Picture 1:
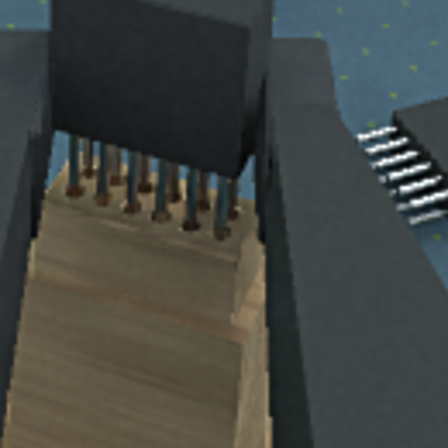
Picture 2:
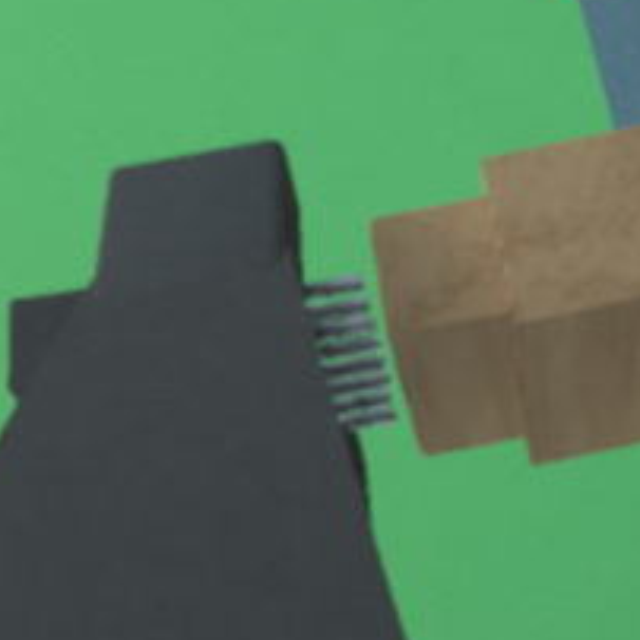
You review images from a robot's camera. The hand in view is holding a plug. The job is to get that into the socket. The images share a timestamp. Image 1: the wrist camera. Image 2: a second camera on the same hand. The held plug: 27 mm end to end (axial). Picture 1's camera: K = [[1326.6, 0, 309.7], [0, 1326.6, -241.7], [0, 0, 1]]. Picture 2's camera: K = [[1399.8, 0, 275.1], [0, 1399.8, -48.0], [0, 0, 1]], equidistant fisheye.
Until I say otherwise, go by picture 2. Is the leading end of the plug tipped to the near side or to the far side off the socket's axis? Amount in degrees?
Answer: Near side, 0.2°
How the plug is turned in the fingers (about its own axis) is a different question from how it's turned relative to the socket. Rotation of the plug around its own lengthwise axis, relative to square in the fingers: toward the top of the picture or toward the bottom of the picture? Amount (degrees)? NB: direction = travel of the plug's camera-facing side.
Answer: Down, 21.3°
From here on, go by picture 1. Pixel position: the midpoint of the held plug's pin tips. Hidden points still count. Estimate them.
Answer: (152, 193)
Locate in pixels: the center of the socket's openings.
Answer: (152, 201)
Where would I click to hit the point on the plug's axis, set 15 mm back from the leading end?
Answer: (158, 80)
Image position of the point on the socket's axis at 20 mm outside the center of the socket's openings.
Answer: (160, 50)
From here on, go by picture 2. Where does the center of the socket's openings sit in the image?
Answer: (396, 347)
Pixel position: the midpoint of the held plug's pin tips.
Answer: (381, 352)
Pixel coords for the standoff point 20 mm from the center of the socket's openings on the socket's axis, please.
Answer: (151, 389)
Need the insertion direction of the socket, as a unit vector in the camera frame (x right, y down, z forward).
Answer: [0.98, -0.20, -0.07]
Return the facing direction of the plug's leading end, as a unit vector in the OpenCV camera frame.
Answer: [0.98, -0.20, -0.08]
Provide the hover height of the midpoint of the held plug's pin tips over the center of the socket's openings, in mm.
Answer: 1.2 mm
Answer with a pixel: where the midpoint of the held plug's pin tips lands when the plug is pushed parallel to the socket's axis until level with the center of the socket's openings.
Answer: (396, 349)
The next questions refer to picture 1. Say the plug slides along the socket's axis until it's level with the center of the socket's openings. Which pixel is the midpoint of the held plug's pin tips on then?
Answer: (152, 202)
